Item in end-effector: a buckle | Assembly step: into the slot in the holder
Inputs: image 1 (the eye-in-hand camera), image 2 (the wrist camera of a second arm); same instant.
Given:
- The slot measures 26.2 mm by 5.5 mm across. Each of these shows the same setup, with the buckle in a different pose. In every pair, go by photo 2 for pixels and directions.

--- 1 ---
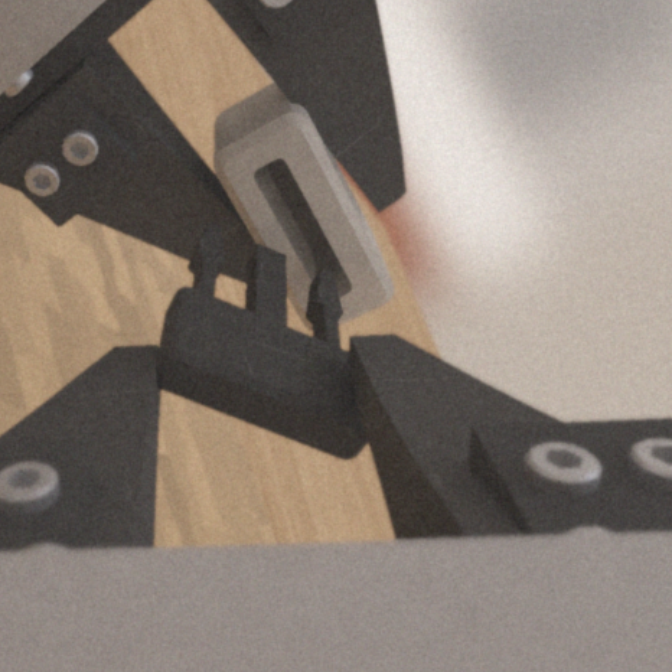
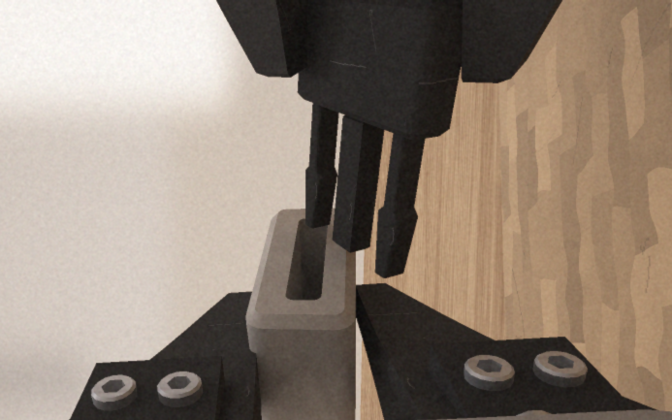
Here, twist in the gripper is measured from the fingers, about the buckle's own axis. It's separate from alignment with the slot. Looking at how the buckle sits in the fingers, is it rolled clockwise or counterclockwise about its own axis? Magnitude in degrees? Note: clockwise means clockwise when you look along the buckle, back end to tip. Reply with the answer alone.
27° clockwise
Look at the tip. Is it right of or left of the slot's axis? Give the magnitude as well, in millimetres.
6.9 mm right
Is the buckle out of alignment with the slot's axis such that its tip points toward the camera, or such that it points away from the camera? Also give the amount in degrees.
4° toward
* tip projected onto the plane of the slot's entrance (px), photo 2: (350, 254)
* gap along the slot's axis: 1.5 mm

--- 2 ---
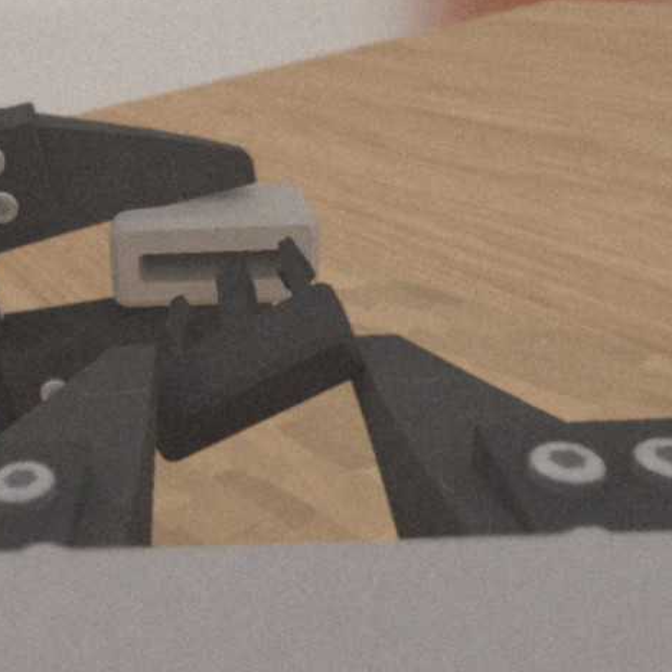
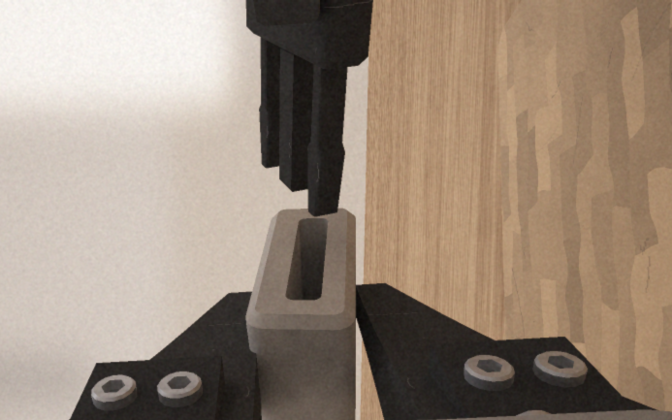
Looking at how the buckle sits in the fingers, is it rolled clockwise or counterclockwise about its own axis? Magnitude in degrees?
27° counterclockwise
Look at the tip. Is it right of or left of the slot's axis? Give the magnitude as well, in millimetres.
1.4 mm left
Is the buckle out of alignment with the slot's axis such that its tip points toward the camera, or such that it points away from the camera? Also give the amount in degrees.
0°
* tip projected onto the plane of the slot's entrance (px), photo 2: (299, 245)
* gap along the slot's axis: 11.2 mm

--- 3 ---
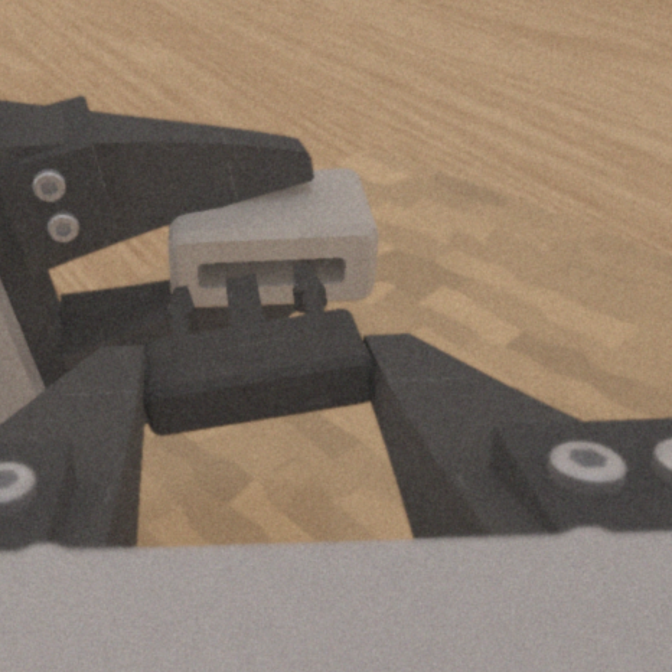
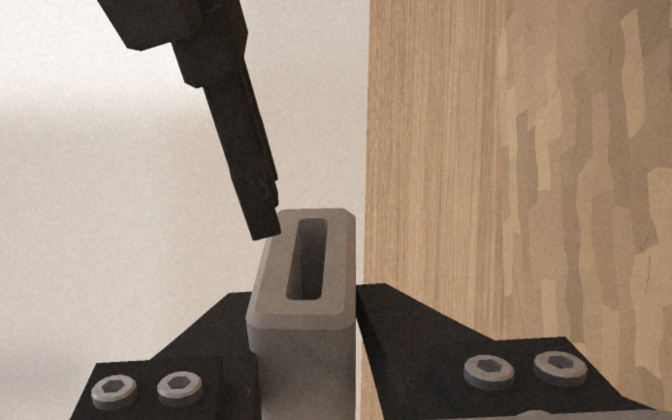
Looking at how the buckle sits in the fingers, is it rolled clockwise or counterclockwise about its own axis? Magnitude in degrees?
8° counterclockwise
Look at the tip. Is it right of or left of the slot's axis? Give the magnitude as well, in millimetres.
6.1 mm left
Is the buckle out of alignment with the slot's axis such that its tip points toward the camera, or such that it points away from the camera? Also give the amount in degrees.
3° toward
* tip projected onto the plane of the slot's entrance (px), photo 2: (272, 272)
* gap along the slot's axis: 12.3 mm

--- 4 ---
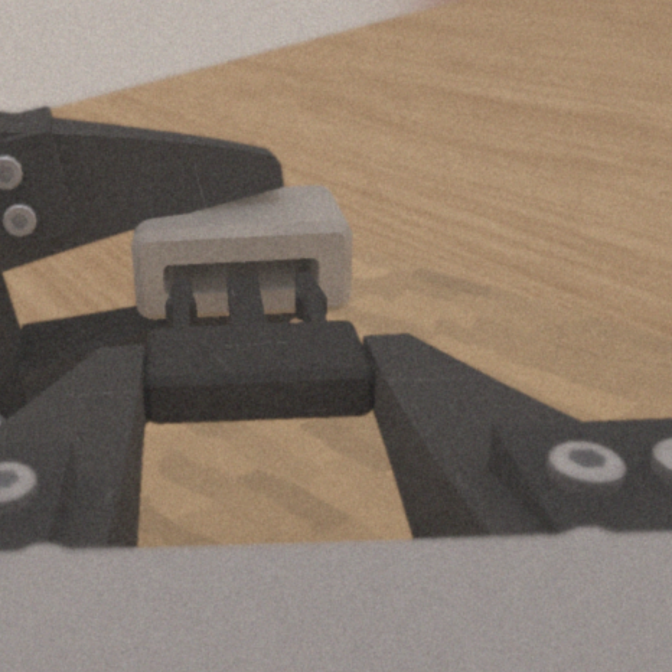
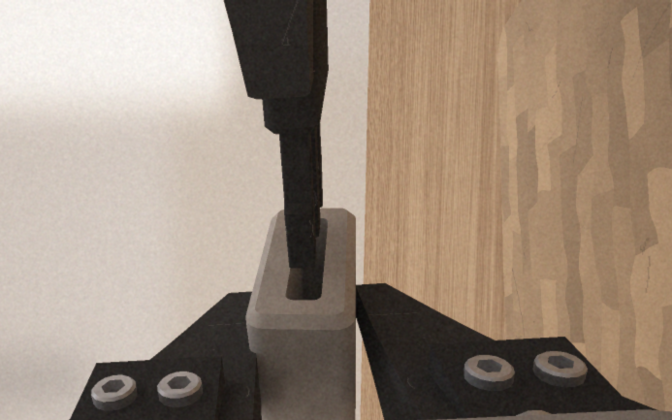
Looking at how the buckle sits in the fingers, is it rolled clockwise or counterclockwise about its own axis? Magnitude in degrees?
0°
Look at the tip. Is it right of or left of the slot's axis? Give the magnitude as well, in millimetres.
0.0 mm
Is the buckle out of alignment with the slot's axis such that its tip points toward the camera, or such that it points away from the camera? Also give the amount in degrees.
0°
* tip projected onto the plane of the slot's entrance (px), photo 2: (308, 254)
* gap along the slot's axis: 4.4 mm

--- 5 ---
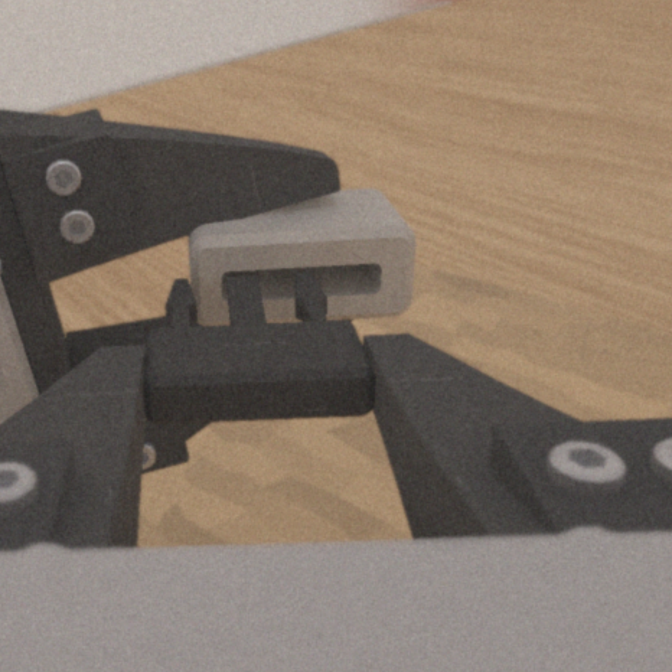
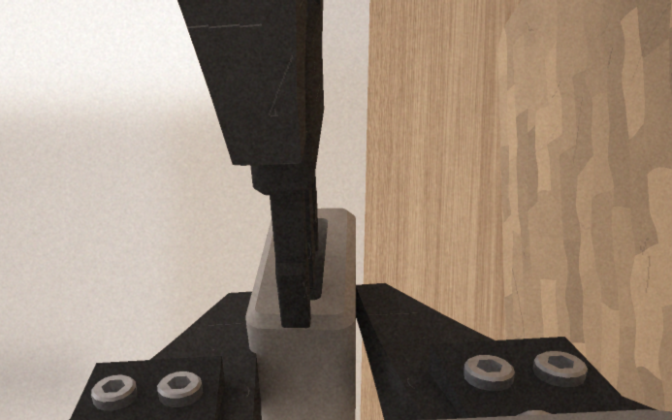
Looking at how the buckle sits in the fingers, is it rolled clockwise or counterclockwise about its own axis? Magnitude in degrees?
0°
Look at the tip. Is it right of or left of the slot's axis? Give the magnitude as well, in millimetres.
1.4 mm left
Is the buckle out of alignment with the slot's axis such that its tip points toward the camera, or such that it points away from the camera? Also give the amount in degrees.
1° away
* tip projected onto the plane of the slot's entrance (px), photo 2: (302, 287)
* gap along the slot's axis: 1.0 mm
